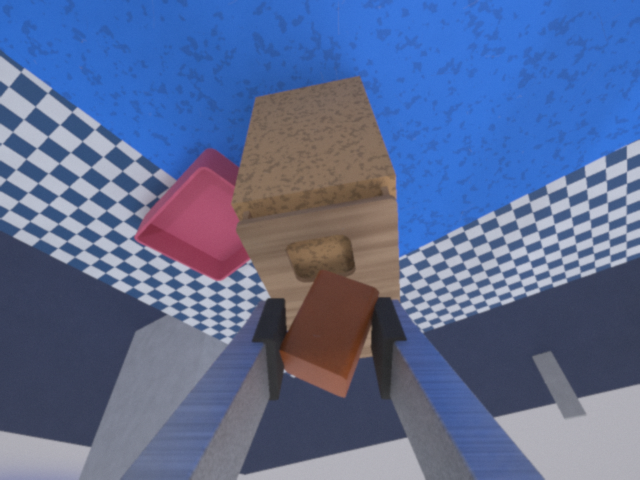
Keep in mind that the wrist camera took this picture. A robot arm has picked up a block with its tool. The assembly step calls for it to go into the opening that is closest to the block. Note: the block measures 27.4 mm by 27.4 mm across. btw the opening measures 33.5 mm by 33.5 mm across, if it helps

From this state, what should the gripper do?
Tilt the block's back end 26.9° right and 4.7° toward the camera, pivoting on its leading end. Turn it 9.8° counterclockwise, as seen from its back end. Move the block 11 mm left and 8 mm away from the camera. Then push it straight in.
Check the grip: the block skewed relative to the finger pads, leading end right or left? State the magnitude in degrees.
Right, 23.4°
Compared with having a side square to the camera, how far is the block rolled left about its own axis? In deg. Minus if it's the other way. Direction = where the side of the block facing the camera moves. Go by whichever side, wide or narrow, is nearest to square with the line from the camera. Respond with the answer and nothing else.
9.9
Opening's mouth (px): (322, 260)
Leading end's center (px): (347, 294)
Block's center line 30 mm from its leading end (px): (320, 356)
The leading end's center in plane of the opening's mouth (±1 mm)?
No
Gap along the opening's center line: 28 mm
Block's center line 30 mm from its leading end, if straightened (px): (355, 358)
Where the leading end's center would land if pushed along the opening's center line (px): (341, 248)
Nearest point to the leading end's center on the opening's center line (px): (325, 306)
